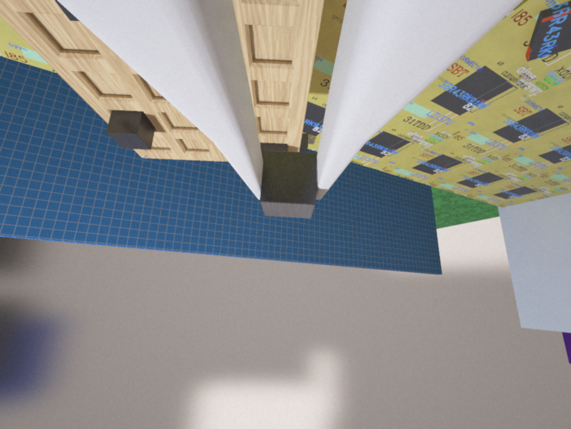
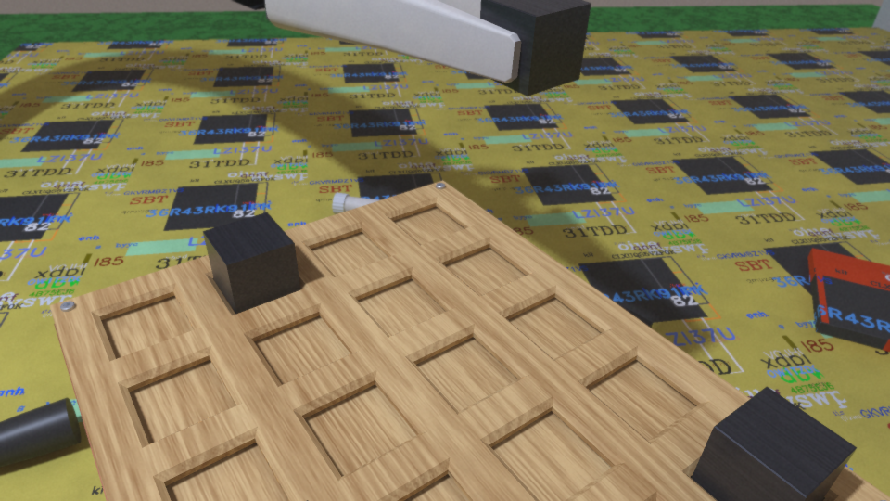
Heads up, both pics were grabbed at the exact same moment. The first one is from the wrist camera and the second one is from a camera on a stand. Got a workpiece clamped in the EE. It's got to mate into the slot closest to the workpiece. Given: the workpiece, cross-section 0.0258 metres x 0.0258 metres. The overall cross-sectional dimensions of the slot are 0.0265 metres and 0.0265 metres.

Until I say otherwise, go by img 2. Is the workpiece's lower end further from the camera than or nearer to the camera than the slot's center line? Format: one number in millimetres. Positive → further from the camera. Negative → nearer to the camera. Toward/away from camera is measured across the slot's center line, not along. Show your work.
Img 2: leading end at (527, 76), slot at (485, 264)
Img 1: leading end at (290, 163), slot at (271, 48)
Let g be the gap along the axis, d the offset away from img 2's camera, and s the offset to the right in img 2
s ≈ 8.8 mm
In img 2 it looks 68.4 mm out along the axis: 0.81 g + 0.59 d - 0.01 s = 68.4
In img 1 it looks 50.9 mm out along the axis: 0.68 g - 0.57 d + 0.47 s = 50.9
Solving: g = 77.2 mm, d = 10.1 mm
Answer: 10.1

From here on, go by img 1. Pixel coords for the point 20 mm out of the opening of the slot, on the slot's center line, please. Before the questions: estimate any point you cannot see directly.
(270, 75)

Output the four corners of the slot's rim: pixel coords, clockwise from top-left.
(248, 27), (294, 29), (292, 67), (252, 64)

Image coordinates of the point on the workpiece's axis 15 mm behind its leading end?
(289, 189)

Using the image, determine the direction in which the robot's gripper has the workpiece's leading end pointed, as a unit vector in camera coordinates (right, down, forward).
[0.06, -0.96, 0.26]

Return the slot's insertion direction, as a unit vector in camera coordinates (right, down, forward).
[0.03, -0.96, 0.28]

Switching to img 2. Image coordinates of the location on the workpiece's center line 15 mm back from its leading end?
(532, 34)

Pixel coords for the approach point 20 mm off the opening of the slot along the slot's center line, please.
(489, 224)

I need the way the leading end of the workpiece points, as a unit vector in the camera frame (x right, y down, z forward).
[-0.02, 0.80, 0.60]

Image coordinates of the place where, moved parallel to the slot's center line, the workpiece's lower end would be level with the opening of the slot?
(507, 252)

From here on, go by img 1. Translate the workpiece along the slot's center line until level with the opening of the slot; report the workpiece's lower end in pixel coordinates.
(293, 47)
